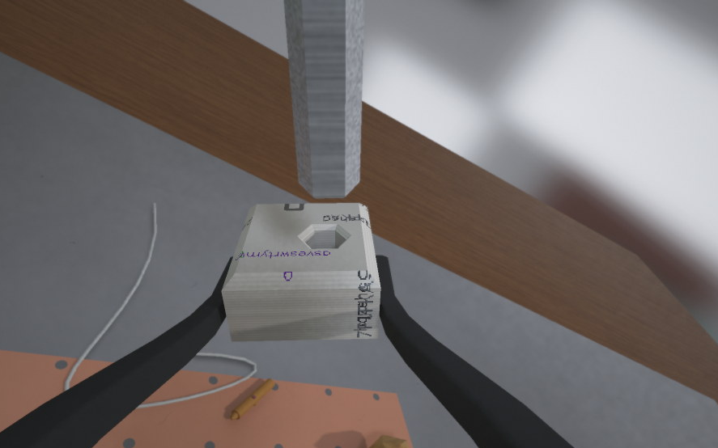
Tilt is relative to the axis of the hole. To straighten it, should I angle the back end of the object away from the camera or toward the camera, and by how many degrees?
Away from the camera, 8 degrees

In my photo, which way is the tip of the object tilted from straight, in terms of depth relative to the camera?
Away from the camera

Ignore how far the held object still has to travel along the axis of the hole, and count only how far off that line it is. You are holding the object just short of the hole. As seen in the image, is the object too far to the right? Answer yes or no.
Yes

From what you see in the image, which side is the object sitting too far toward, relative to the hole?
The right

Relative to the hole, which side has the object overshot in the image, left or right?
Right

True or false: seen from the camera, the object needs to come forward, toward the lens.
False
